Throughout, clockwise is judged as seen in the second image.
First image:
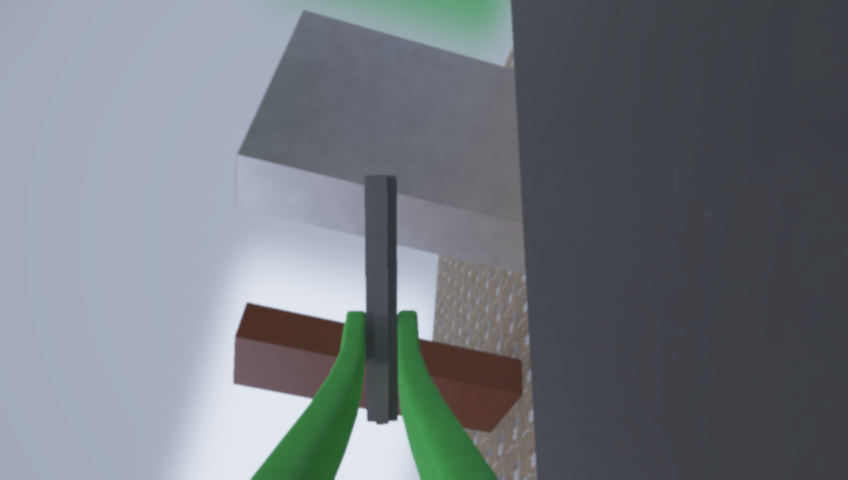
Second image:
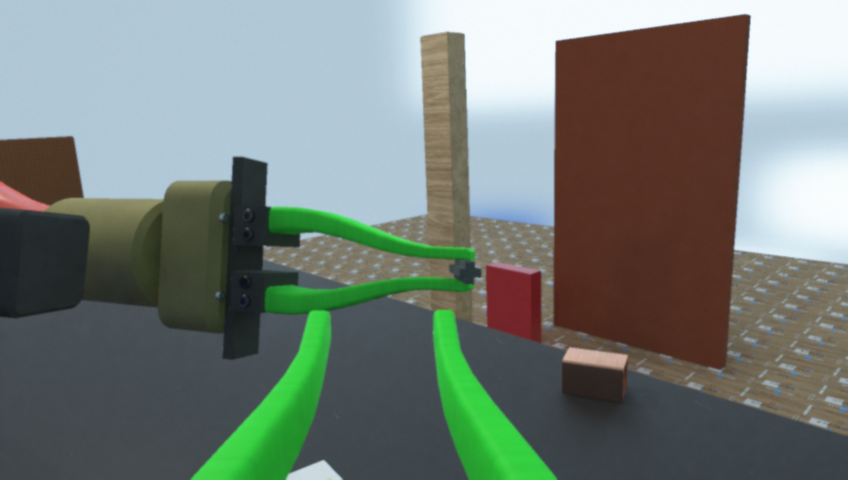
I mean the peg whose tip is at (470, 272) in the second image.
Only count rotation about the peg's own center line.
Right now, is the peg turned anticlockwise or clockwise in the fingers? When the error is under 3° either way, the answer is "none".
none
